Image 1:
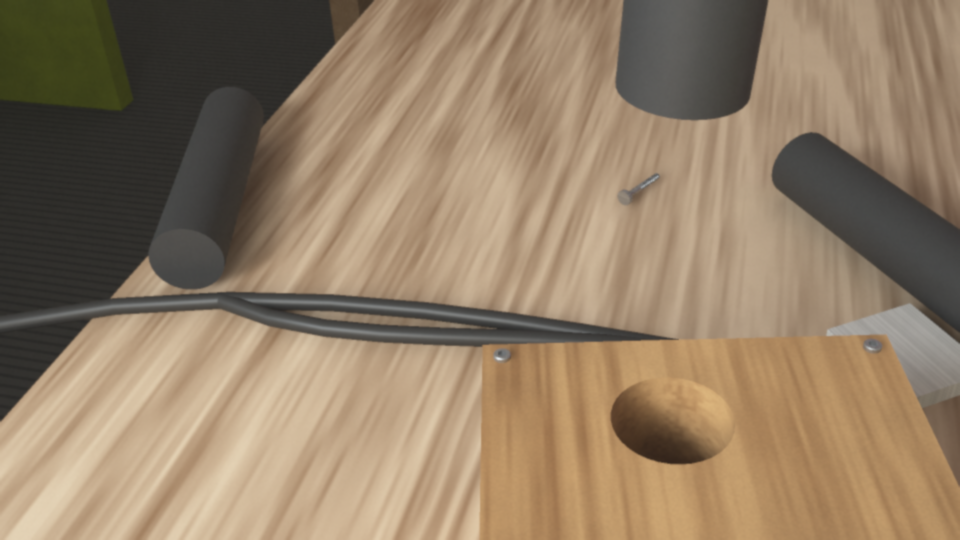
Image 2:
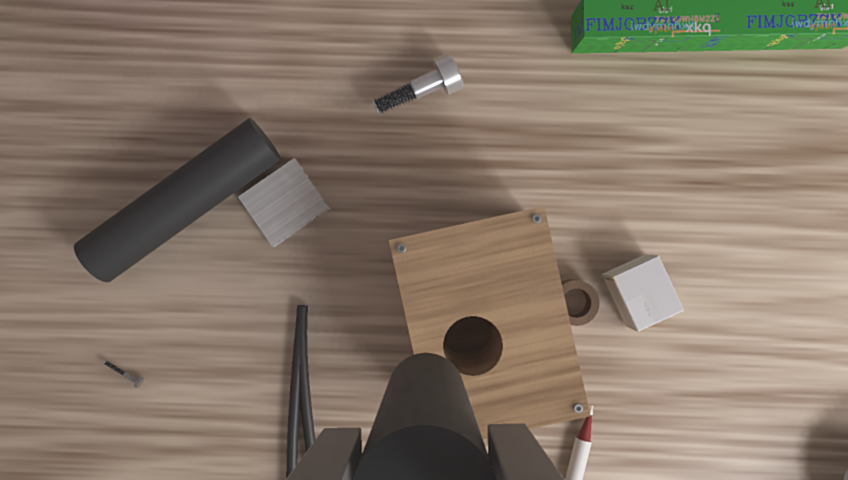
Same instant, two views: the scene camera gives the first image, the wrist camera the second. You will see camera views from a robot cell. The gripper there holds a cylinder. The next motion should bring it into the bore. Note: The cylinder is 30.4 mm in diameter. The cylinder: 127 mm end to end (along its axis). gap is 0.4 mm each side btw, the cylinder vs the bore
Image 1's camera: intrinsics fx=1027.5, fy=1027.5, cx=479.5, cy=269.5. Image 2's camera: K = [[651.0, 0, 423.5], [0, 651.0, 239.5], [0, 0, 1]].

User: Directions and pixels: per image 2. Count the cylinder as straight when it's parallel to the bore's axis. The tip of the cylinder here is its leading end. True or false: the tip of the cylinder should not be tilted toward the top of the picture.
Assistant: False
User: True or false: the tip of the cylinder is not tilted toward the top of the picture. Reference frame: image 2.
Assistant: True
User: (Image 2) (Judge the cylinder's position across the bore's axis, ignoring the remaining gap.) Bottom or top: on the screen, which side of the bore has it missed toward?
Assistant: bottom
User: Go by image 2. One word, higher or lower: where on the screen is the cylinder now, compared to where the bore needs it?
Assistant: lower
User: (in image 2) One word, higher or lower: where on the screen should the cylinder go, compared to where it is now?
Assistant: higher
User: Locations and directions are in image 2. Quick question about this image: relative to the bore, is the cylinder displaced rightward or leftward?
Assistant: It's displaced leftward.
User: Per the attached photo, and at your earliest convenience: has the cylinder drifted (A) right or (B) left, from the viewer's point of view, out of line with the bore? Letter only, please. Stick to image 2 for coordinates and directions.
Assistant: B
